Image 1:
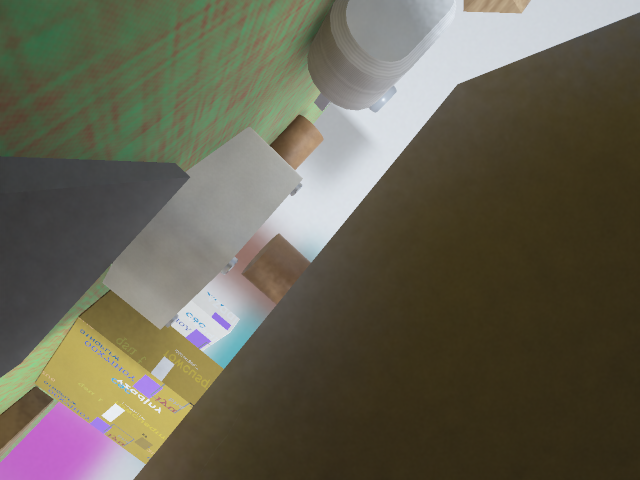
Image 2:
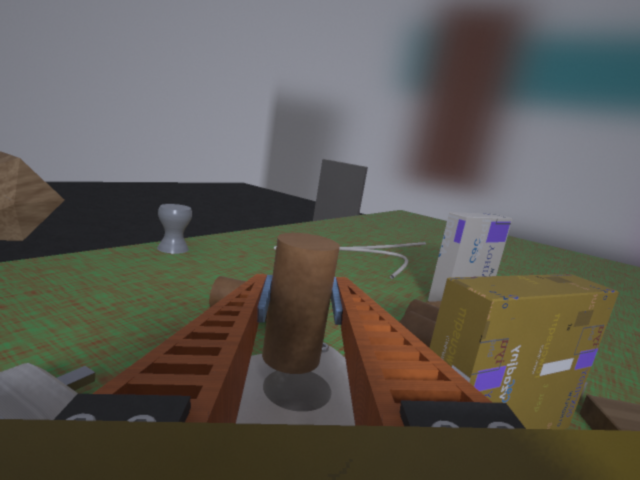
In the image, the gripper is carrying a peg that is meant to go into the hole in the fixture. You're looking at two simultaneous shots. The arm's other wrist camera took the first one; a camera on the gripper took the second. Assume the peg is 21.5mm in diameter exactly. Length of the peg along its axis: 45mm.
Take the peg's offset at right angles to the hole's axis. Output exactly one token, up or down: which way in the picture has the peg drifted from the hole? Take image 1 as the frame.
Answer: up
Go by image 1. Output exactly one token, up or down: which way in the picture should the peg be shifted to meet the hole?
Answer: down
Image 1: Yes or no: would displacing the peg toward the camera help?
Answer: Yes
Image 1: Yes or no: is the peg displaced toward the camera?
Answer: No
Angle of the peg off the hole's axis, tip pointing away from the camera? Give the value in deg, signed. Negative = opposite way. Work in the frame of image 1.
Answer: 0.0
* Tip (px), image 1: (260, 253)
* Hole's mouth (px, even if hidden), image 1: (234, 250)
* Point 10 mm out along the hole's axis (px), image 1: (254, 268)
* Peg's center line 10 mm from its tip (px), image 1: (279, 270)
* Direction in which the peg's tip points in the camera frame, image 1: [-0.72, -0.68, -0.17]
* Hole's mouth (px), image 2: (297, 388)
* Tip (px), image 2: (291, 357)
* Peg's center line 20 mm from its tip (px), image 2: (298, 307)
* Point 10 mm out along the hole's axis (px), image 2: (301, 363)
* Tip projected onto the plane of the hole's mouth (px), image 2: (288, 376)
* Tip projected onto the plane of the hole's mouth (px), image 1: (244, 239)
